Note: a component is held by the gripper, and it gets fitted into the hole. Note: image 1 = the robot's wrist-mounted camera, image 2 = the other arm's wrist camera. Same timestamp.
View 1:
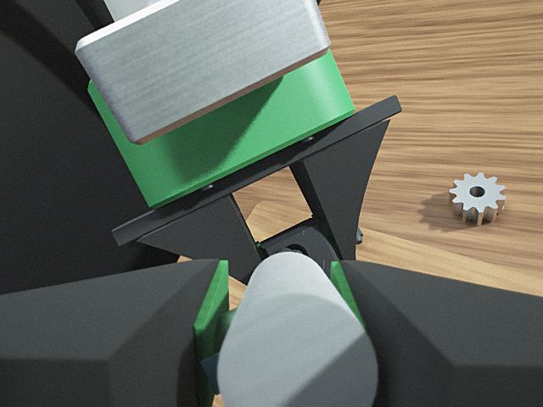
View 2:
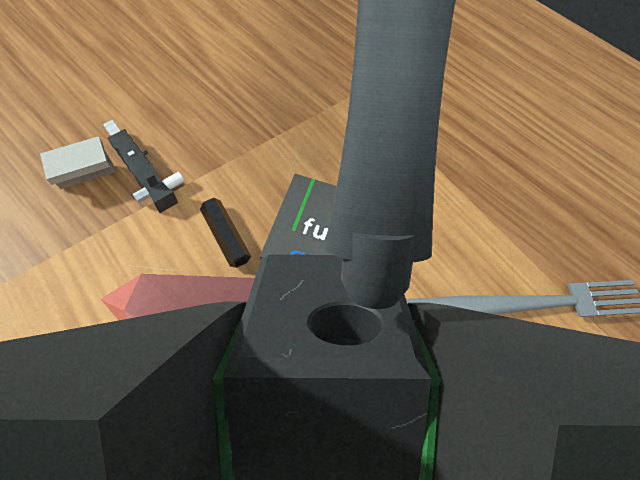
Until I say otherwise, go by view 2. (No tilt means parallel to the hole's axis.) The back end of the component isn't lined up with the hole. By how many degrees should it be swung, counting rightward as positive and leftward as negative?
-3°

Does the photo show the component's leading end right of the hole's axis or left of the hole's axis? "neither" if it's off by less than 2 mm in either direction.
Right

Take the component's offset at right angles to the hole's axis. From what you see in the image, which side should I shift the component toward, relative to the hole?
The left

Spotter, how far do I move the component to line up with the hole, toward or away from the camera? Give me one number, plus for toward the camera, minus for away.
-1.3 mm

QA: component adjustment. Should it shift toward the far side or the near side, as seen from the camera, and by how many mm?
Far side, 1.3 mm
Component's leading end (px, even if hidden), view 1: (284, 259)
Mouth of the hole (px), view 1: (294, 258)
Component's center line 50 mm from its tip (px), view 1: (288, 296)
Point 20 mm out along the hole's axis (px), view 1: (300, 265)
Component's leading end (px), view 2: (373, 295)
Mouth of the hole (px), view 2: (345, 321)
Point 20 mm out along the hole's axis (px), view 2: (349, 157)
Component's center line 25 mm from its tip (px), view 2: (400, 56)
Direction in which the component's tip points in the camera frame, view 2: [-0.05, 0.92, 0.40]
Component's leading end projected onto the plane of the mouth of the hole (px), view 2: (371, 329)
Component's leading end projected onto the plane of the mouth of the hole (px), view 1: (284, 257)

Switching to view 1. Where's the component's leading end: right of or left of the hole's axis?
Left

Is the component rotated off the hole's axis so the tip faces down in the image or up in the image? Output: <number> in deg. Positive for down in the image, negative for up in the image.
-1

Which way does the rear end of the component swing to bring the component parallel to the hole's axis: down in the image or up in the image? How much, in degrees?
Up, 1 degree
